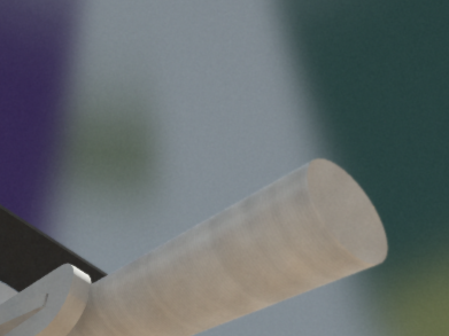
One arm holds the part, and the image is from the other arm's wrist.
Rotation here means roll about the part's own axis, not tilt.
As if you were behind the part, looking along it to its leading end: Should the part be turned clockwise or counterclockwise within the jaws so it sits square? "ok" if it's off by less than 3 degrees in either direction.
clockwise
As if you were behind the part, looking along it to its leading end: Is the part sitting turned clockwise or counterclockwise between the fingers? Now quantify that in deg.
8.3 degrees counterclockwise
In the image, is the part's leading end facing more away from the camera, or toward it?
toward
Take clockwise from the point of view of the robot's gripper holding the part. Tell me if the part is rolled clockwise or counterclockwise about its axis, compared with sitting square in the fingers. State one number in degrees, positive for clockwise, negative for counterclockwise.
-8.3
